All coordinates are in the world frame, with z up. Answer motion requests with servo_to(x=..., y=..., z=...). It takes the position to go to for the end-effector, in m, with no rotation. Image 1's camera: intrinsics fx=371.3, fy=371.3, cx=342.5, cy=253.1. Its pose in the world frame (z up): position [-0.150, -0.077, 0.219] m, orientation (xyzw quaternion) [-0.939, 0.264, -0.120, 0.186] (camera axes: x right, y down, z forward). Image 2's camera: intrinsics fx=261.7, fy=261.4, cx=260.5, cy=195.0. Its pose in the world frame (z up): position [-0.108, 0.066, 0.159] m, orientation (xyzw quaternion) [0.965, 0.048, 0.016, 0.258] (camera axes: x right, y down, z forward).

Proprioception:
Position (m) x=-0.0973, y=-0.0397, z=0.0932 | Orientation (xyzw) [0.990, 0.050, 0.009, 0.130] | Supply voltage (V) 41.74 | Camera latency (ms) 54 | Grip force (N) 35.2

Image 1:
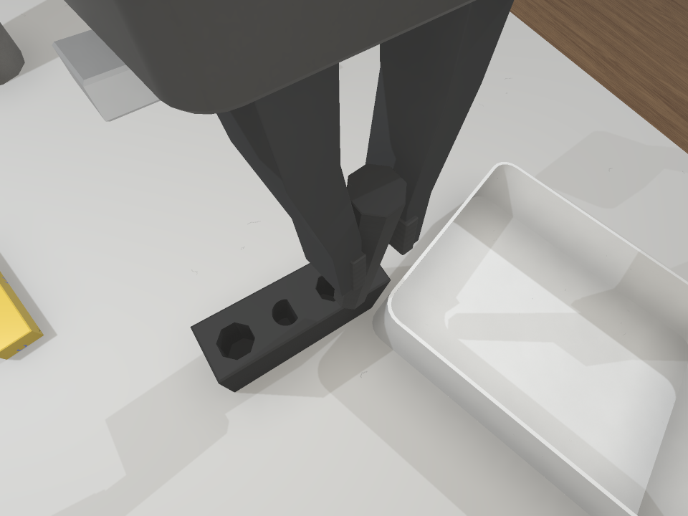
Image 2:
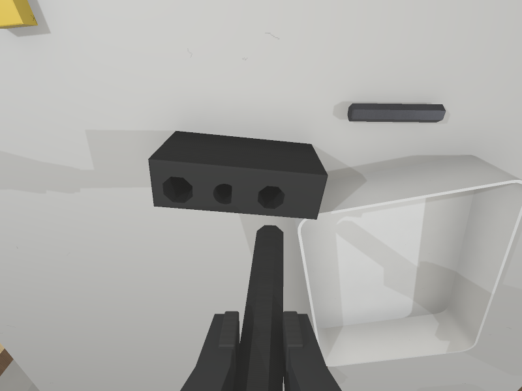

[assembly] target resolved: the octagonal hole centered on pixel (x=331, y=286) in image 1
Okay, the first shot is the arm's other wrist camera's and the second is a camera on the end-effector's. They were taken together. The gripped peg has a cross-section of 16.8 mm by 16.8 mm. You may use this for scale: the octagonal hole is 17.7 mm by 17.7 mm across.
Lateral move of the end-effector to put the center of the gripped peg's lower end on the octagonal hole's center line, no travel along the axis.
servo_to(x=-0.0975, y=-0.0253, z=0.0932)
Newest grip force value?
35.2 N
